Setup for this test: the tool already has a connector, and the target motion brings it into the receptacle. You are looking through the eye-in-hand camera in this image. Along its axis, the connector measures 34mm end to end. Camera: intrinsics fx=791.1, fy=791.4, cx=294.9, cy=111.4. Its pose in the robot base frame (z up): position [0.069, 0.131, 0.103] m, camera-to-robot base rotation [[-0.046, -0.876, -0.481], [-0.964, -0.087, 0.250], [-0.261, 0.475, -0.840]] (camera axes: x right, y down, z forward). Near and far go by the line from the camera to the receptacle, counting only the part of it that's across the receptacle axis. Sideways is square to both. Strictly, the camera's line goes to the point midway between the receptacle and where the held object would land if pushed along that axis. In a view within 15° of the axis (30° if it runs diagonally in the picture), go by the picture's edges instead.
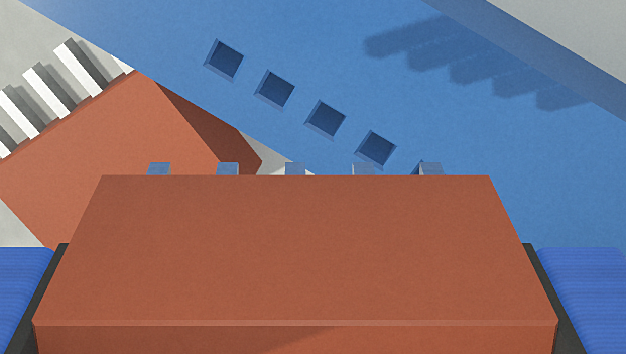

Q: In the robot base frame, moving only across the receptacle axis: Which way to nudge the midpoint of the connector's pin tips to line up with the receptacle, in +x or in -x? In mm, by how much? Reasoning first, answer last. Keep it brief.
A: Move right ≈ 0.8 mm, along [-0.40, -0.92, 0.00]
Move away from the camera ≈ 1.1 mm, along [-0.92, 0.40, 0.00]
x: 0.8 × -0.4 + 1.1 × -0.92 = -1.3 mm
Answer: 1.3 mm -x
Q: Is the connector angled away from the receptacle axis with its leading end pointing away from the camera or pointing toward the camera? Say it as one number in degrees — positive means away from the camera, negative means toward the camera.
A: 12
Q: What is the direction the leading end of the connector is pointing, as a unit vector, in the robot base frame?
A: [-0.10, 0.26, -0.96]
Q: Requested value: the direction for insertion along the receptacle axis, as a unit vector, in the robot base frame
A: [0.00, 0.00, -1.00]
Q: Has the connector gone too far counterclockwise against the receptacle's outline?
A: Yes
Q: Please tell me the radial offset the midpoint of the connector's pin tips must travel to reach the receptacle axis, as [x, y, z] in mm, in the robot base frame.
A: [-1.3, -0.3, 0.0]
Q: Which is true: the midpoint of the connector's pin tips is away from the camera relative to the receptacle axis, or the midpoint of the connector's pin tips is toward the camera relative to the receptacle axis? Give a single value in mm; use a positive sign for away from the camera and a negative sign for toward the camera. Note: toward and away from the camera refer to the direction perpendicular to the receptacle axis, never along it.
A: -1.1
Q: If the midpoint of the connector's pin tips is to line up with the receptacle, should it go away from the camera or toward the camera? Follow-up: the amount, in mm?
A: 1.1 mm away
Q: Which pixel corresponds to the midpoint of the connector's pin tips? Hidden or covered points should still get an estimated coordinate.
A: (295, 171)
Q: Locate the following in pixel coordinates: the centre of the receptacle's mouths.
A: (326, 121)
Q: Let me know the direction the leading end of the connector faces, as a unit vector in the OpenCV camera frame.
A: [0.00, -0.39, 0.92]
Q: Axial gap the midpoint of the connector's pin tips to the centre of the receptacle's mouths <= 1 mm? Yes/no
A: No
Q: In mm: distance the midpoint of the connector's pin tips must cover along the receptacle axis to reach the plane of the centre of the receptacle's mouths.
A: 14.8 mm
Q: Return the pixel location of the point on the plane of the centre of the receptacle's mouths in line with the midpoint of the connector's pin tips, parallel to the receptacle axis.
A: (323, 112)
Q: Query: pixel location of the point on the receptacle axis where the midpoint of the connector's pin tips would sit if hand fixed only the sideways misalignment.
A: (298, 180)
